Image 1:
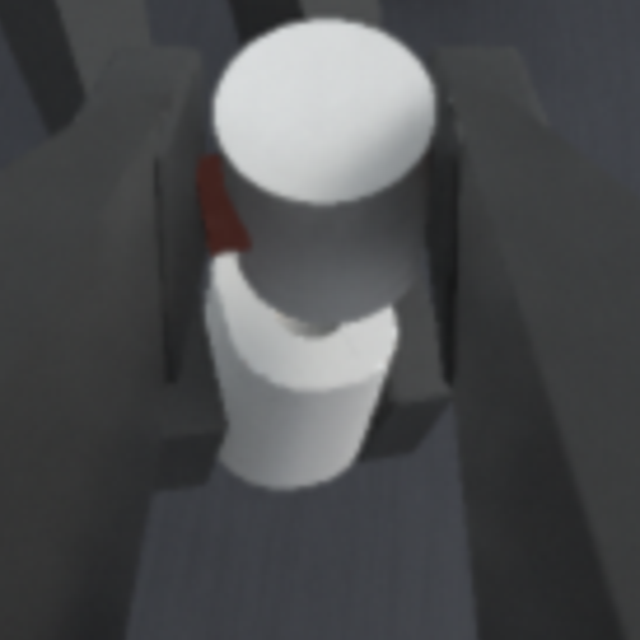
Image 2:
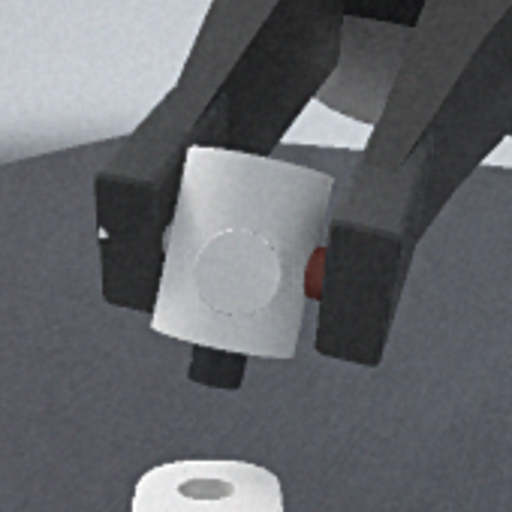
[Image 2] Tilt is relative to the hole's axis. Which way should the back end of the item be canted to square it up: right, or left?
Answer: It should be canted left.
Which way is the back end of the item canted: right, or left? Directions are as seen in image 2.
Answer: It's canted right.
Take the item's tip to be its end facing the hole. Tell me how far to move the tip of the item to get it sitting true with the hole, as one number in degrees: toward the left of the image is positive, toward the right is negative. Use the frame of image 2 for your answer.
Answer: -12.3°
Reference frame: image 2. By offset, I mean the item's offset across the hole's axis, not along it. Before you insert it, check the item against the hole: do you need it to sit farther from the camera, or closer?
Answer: Closer
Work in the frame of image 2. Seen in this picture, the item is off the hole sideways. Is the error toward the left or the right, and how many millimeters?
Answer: Toward the right, 1 mm
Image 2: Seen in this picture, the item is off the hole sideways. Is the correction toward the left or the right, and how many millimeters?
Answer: Toward the left, 1 mm
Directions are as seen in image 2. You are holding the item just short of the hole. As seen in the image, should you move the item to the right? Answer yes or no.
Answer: No
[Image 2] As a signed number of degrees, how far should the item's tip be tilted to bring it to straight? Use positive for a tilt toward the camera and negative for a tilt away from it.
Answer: -6.5°
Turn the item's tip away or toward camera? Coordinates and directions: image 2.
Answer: away
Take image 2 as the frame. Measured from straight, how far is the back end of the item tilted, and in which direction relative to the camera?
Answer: 6.5°, away from the camera
